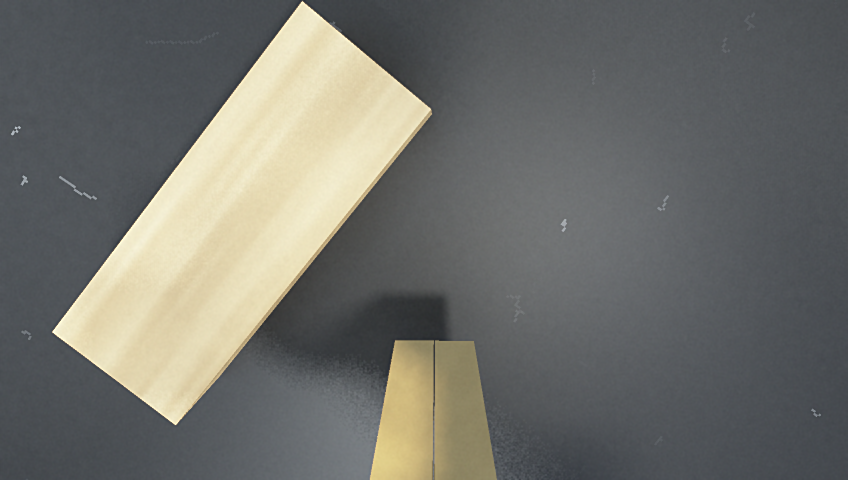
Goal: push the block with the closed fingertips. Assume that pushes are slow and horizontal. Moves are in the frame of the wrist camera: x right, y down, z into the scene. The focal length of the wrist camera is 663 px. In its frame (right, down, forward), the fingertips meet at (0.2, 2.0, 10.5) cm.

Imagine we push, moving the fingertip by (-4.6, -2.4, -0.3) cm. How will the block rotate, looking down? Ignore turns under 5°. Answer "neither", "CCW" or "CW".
CW

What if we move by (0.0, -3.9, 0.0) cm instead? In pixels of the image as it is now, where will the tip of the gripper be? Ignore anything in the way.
(434, 121)

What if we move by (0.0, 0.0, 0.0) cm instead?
(434, 366)

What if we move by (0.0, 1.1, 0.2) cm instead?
(436, 435)
